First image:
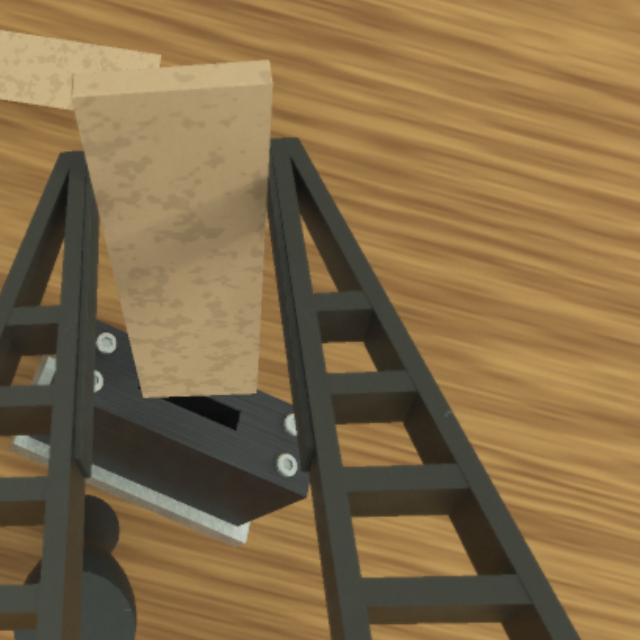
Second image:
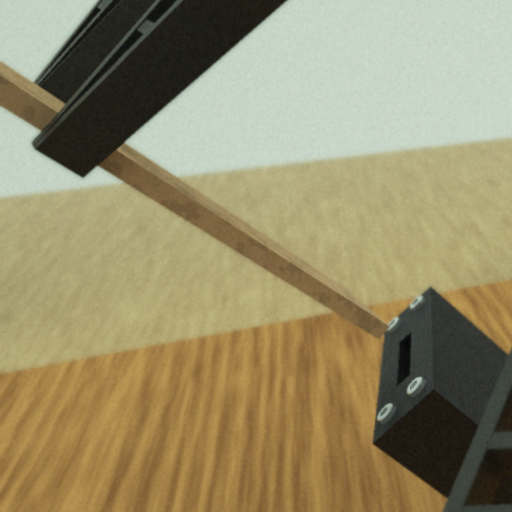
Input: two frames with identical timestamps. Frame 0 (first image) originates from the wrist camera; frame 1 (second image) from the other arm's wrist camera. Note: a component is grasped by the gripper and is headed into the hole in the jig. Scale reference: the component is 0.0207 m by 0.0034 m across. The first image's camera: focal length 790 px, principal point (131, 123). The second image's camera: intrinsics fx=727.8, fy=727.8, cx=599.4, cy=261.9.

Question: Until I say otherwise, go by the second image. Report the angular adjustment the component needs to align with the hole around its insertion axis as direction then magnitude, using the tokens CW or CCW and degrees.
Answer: CW 18

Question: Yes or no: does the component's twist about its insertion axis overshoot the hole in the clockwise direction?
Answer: No

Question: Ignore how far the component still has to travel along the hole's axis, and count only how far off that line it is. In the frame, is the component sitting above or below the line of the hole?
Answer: Above

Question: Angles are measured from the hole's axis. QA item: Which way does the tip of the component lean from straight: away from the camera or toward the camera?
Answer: The tip leans 21° away from the camera.

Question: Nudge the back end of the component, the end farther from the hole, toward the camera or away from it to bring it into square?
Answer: Away from it

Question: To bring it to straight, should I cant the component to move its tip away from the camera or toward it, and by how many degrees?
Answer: Tip toward the camera, 21°

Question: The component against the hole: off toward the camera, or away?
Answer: toward the camera

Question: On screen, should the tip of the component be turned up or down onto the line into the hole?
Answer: down

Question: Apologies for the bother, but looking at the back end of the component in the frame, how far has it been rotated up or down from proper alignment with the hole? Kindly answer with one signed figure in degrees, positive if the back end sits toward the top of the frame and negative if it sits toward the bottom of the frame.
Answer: -6°

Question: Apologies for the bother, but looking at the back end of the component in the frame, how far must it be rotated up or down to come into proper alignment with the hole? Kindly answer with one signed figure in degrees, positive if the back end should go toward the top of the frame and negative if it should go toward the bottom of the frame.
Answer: +6°
